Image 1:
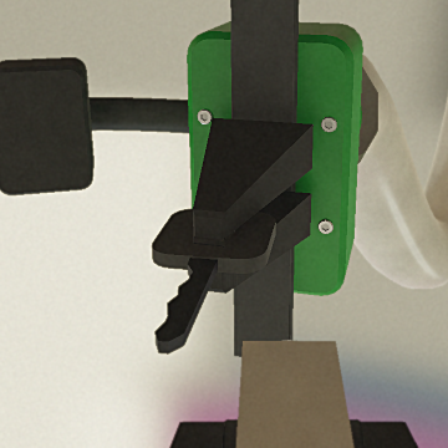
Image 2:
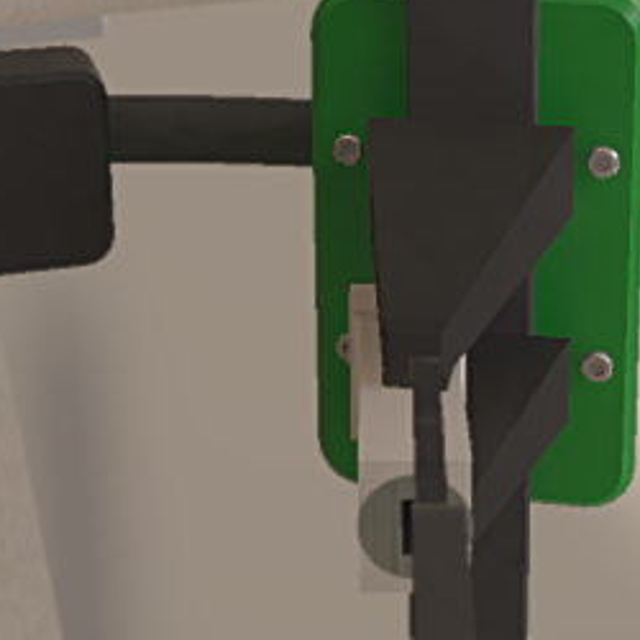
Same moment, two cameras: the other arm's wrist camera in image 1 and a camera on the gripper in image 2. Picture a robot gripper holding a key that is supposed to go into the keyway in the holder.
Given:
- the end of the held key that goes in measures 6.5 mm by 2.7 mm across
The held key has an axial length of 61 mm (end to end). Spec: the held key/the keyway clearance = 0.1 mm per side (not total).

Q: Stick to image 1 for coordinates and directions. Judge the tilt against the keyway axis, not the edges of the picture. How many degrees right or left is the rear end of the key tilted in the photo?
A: 7.7° right.

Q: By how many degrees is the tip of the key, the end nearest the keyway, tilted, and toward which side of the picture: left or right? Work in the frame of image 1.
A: 7.7° to the left

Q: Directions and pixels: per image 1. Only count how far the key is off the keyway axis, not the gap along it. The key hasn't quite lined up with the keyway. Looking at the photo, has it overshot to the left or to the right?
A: It has overshot to the left.

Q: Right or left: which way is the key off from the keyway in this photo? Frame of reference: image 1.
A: It's off to the left.

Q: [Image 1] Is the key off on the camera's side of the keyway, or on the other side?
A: the other side

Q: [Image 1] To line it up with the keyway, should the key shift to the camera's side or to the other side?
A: the camera's side
